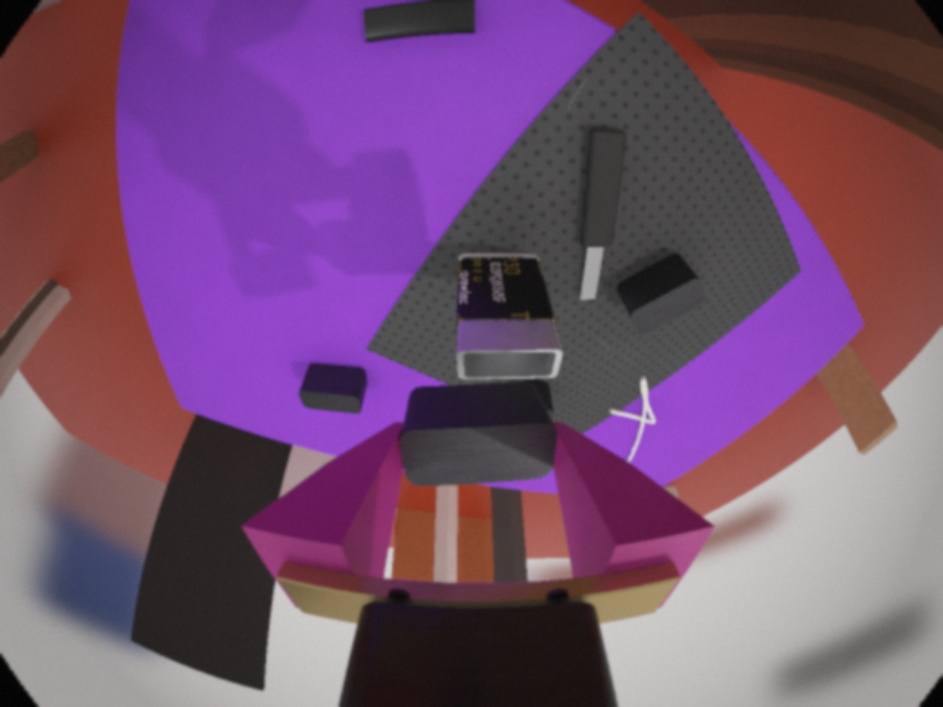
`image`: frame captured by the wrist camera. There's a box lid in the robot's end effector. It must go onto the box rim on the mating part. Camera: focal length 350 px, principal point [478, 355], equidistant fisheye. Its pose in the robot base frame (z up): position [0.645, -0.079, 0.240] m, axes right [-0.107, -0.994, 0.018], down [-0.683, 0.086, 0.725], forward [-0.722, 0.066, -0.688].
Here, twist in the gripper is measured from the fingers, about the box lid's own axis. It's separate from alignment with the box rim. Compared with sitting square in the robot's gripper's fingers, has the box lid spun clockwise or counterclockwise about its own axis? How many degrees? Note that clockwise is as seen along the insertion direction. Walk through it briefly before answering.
Across its leading end, its midline runs from [410, 413] to [536, 406]
Square in the fingers, that would run from [410, 412] to [536, 407]
So it's rolled about 1° counterclockwise
=> counterclockwise, 1°
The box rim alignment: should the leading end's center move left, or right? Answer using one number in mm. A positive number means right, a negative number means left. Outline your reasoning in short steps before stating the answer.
Leading end at [474, 410], box rim at [509, 365]
Gap along the axis ≈ 25.1 mm
Pushed straight on, it lands at [473, 368]
Its miss has a component of 36.1 px left
Scale that way ≈ 2.02 px/mm
Offset = 36.1 / 2.02 = 17.9 mm
=> 17.9
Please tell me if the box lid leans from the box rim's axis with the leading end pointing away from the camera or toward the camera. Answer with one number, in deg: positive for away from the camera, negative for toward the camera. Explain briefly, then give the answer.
If it were straight, the box lid would be seen about 55° from end-on
It's seen about 32° from end-on
Its tail end leans 55 - 32 = 23° toward the camera, so its leading end points away from the camera
=> 23
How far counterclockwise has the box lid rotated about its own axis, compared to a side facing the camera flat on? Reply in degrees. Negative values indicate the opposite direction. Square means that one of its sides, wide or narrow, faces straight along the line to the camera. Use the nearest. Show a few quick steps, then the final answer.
Across its leading end, its midline runs from [410, 413] to [536, 406]
Square to the camera, that would run from [411, 417] to [536, 401]
So it's rolled about 5° clockwise
=> -5
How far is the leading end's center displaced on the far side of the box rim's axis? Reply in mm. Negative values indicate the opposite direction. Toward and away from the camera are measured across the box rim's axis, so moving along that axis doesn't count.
1.2
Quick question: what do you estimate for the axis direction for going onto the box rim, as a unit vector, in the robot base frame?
[0.00, 0.00, -1.00]
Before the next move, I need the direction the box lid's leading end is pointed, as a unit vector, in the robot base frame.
[-0.40, 0.11, -0.91]
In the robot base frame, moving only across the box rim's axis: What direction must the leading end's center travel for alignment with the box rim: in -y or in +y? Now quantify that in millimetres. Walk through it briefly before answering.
Move right ≈ 17.9 mm, along [-0.04, -1.00, 0.00]
Move away from the camera ≈ -1.2 mm, along [-1.00, 0.04, 0.00]
y: 17.9 × -1.0 + -1.2 × 0.04 = -17.9 mm
=> -y, 17.9 mm
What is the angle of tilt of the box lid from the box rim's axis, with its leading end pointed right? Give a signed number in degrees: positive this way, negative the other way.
-5
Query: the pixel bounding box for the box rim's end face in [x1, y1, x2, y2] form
[456, 349, 563, 379]
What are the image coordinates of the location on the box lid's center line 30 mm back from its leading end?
[479, 451]
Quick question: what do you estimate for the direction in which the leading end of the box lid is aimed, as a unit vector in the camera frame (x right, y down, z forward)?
[-0.08, -0.38, 0.92]
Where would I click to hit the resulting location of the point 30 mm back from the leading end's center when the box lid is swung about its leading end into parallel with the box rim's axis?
[474, 470]
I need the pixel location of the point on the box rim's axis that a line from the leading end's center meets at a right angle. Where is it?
[513, 406]
